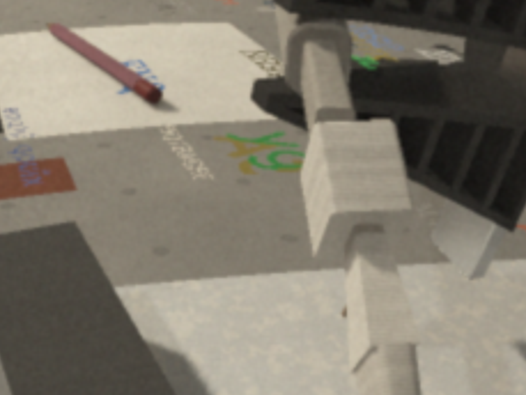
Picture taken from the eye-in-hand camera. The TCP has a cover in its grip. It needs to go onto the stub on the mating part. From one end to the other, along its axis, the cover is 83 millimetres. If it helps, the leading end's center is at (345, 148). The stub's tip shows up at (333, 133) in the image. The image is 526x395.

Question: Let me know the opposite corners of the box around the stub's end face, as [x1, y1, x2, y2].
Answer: [311, 106, 356, 159]
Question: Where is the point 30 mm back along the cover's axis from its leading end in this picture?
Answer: (387, 379)
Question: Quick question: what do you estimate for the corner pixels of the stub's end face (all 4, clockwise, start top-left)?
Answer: (316, 106), (356, 108), (348, 159), (311, 157)
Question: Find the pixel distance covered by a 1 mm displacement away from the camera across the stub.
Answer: 6.0
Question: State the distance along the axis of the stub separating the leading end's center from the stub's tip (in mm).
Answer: 10.4 mm
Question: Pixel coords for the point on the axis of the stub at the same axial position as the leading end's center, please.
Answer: (341, 176)
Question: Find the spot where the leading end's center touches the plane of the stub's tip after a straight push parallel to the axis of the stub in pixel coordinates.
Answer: (336, 107)
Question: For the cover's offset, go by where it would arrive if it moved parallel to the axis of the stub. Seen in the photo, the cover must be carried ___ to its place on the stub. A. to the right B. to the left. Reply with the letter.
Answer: B
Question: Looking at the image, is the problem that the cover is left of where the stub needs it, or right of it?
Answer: It's right of it.
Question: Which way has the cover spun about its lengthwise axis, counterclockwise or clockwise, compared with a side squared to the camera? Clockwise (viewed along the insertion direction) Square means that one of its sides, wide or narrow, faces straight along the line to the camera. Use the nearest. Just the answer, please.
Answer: clockwise
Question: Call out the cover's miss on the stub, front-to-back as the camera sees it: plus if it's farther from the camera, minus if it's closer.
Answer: -4.2 mm
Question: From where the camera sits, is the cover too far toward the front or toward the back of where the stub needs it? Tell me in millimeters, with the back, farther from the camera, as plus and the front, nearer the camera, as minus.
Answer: -4.2 mm
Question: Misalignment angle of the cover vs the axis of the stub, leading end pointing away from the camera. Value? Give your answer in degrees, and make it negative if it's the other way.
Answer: -25
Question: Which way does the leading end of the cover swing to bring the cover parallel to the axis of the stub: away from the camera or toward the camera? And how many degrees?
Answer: away, 25°
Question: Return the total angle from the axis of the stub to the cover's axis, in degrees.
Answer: 25°
